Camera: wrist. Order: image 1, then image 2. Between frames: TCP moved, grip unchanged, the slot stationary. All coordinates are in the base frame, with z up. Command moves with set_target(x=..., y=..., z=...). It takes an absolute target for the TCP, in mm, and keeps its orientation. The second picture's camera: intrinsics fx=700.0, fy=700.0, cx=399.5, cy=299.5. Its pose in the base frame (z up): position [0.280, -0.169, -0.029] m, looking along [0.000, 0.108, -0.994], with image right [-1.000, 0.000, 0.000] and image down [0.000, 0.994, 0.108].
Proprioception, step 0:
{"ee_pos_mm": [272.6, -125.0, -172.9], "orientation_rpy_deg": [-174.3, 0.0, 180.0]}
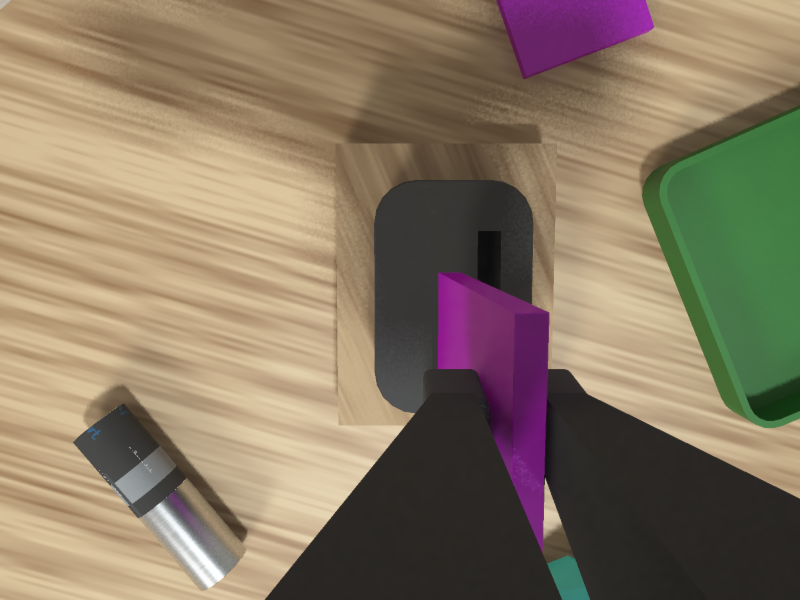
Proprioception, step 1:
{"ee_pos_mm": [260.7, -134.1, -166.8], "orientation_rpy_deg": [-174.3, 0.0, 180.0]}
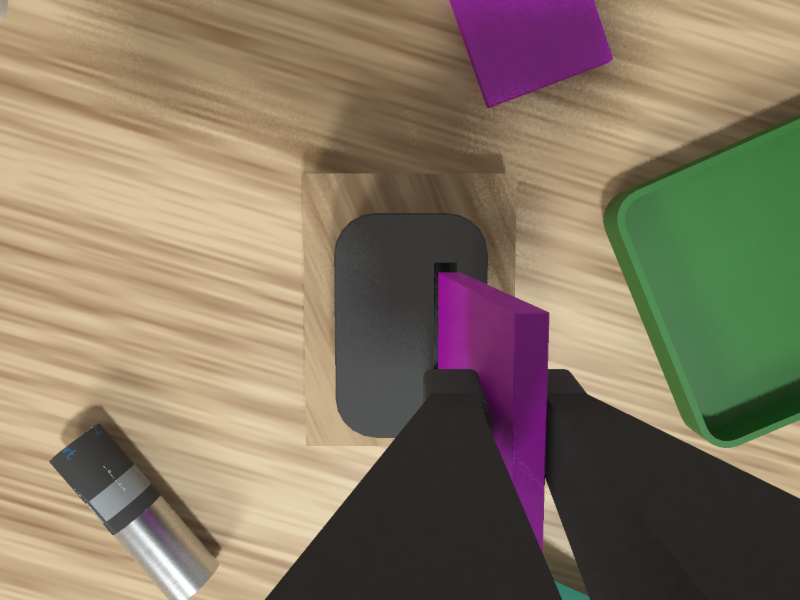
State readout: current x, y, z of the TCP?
[260.7, -134.1, -166.8]

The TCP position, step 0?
[272.6, -125.0, -172.9]

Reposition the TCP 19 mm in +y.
set_target(x=260.7, y=-115.1, z=-166.8)
